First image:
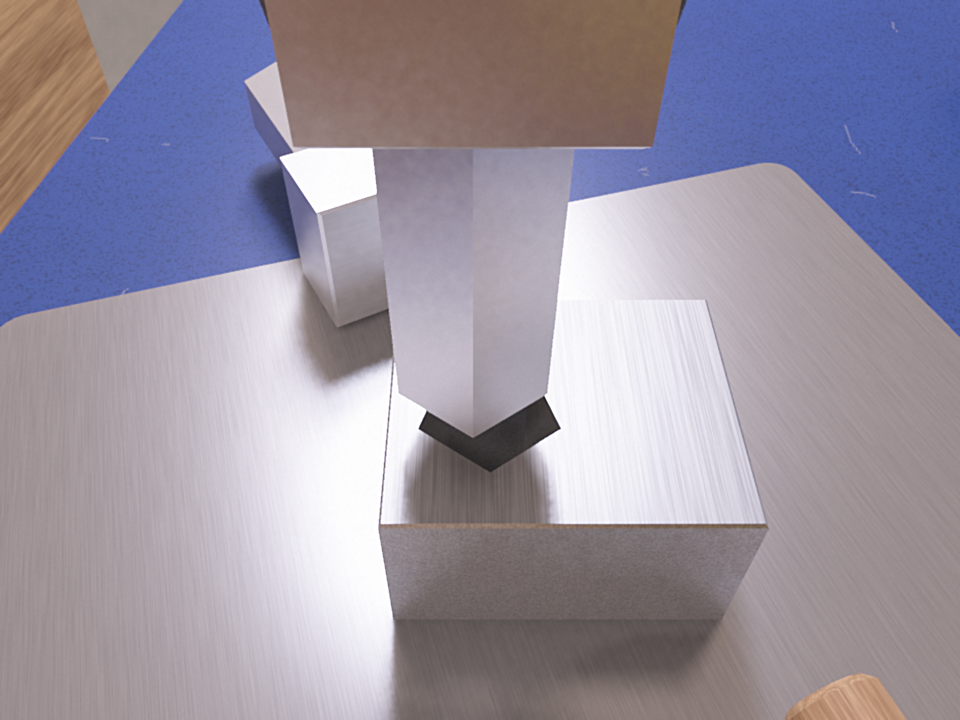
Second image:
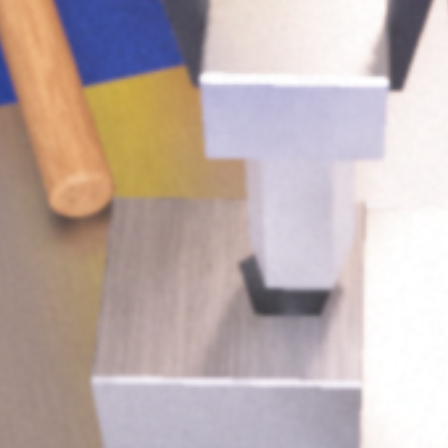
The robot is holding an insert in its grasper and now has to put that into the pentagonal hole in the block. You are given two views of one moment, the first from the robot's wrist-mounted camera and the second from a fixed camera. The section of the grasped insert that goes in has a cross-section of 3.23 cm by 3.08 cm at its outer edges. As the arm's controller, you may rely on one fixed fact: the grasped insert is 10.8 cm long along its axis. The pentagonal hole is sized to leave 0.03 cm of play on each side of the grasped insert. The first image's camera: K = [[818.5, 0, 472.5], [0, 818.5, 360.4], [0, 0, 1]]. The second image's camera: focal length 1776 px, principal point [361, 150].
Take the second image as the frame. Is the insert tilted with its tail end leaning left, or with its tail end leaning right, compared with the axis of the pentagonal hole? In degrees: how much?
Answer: 0°
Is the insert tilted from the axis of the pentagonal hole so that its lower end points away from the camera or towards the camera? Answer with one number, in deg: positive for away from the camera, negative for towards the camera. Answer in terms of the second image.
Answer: -1
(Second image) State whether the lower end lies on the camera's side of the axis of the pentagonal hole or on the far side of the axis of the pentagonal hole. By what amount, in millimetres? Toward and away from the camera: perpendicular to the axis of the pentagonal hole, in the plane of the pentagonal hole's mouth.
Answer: 0.7 mm to the far side
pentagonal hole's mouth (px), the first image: [489, 410]
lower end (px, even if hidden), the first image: [472, 377]
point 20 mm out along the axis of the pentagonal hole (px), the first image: [490, 352]
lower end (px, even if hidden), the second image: [301, 253]
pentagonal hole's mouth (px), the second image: [289, 278]
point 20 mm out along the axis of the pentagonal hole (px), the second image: [288, 241]
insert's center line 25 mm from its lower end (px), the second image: [300, 204]
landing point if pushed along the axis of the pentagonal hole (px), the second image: [301, 276]
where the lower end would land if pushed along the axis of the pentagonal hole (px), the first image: [472, 413]
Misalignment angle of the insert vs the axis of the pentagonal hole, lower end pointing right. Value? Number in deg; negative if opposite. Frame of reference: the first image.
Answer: 0
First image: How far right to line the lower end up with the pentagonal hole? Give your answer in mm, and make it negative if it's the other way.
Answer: 3.8
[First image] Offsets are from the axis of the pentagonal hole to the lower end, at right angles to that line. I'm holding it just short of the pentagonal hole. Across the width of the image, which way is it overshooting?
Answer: To the left.
